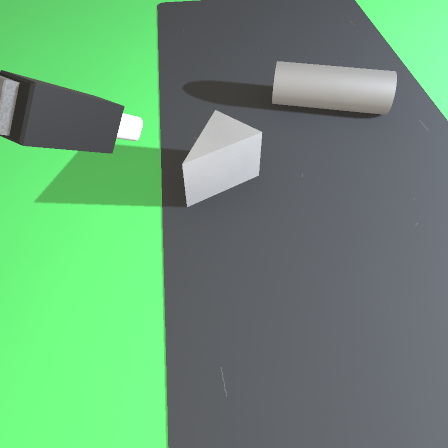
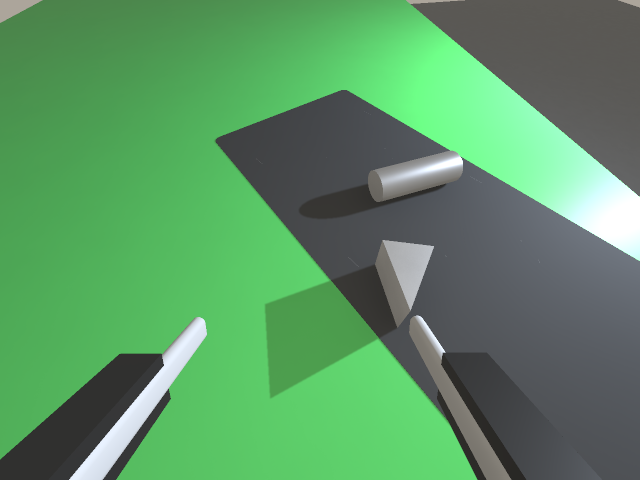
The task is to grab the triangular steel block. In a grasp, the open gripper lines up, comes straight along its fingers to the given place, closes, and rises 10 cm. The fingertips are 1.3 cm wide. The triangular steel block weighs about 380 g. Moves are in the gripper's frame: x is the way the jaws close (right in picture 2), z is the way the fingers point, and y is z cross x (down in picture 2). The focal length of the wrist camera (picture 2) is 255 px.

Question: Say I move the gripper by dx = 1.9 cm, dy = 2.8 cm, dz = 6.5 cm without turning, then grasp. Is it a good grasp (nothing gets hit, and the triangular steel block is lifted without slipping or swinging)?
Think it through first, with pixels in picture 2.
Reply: Open fingertips: [270, 309] and [404, 308]
Their height above the table: 1.4 cm
Way in: a finger hits the triangular steel block at [407, 308].
Answer: No
